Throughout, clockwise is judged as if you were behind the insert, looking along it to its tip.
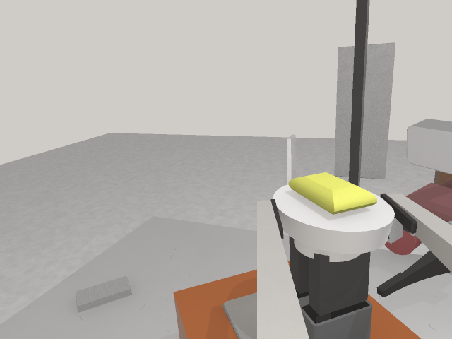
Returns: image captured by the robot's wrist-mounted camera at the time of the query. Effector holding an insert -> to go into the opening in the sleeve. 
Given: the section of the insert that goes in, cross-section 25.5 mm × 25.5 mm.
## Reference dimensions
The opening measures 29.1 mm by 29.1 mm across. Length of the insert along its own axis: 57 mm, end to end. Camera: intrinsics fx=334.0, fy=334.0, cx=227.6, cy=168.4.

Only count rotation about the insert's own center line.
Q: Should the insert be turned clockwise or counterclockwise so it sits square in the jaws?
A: Clockwise
